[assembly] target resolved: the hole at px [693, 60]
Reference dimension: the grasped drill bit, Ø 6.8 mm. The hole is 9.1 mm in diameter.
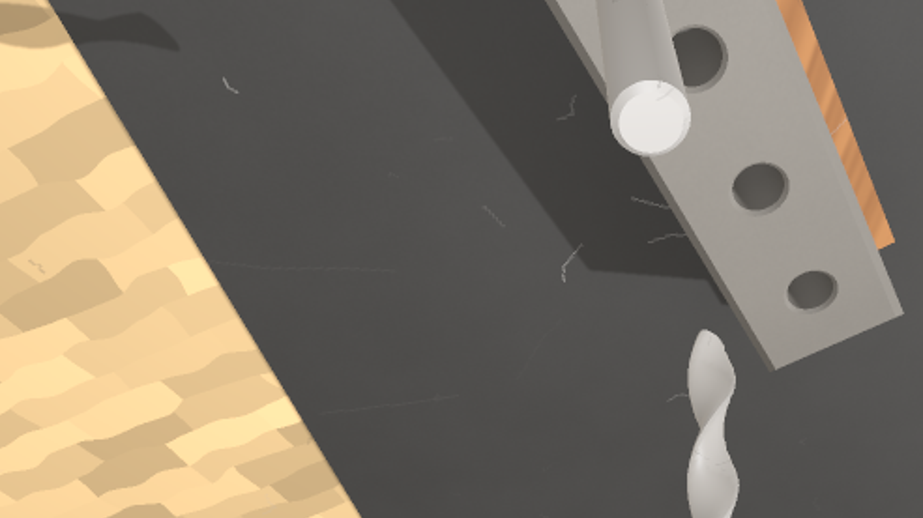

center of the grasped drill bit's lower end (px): [711, 343]
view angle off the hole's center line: 24.8°
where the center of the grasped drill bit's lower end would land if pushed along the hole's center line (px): [682, 204]
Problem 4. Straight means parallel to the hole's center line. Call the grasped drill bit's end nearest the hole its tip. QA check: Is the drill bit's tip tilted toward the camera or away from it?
The tip is tilted 9.2° toward the camera.
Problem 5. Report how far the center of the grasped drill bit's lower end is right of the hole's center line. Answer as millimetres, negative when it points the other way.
-7.1
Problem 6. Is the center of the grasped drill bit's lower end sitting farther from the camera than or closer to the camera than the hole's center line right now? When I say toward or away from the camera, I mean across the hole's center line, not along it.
farther
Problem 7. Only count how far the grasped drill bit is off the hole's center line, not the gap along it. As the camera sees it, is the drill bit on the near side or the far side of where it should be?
the far side
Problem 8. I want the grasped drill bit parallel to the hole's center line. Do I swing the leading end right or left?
left
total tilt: 13.0°
